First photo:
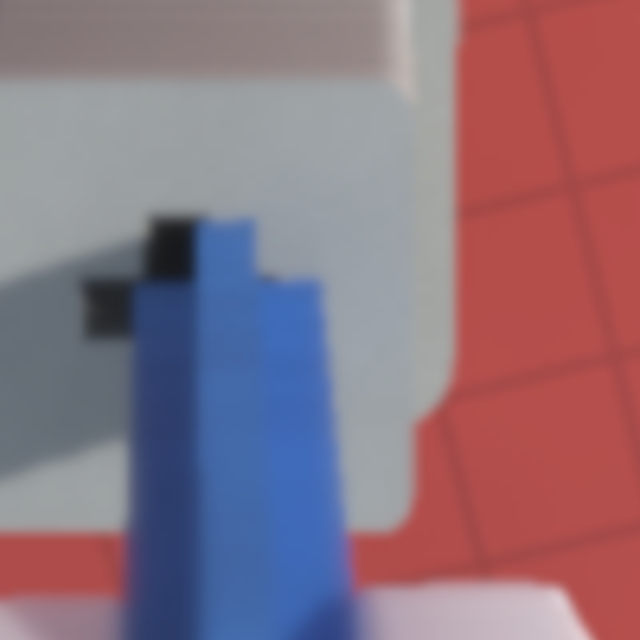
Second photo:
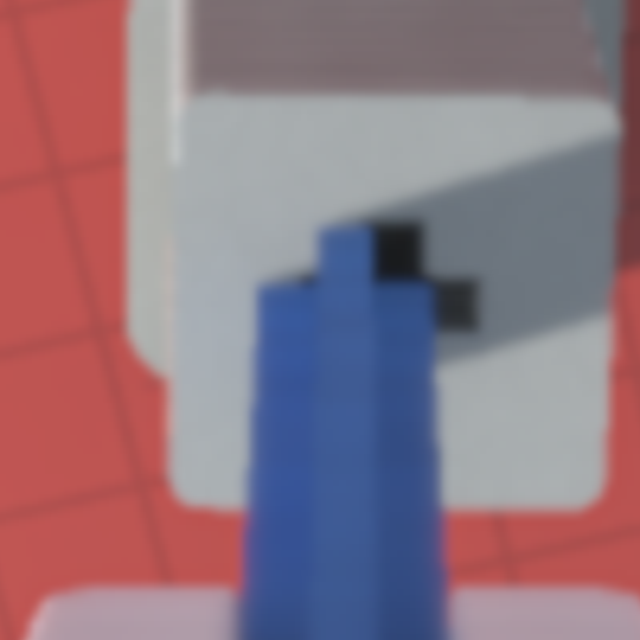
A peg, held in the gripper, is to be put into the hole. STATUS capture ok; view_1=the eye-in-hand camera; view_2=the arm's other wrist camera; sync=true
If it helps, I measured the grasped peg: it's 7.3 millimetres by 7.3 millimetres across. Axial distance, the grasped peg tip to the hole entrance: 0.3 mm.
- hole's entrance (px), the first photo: x=177, y=309
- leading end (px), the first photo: x=229, y=309
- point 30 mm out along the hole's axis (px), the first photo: x=142, y=566
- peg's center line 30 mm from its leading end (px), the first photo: x=237, y=567
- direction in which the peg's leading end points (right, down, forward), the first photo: [-0.01, -0.32, 0.95]
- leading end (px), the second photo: x=344, y=309
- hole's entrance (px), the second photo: x=392, y=305
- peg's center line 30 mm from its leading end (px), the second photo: x=344, y=604
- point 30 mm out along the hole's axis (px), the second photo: x=432, y=600
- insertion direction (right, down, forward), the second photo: [-0.04, -0.32, 0.95]
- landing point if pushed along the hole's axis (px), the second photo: x=344, y=307
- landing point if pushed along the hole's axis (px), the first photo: x=229, y=307
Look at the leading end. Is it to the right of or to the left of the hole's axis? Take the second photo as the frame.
left
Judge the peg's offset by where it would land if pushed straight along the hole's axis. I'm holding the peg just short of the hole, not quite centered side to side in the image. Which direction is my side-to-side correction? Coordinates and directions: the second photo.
Rightward.
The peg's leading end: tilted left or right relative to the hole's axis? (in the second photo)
right
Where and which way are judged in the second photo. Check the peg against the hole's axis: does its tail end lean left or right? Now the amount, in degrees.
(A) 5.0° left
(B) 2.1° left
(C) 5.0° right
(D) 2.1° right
B
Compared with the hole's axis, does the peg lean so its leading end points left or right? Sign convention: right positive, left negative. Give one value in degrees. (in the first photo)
-2.1
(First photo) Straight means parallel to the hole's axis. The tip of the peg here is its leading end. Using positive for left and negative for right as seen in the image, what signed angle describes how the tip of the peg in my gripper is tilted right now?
2.1°
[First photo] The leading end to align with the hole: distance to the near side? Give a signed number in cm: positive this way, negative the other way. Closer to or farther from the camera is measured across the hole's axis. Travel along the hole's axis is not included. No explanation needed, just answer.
0.0
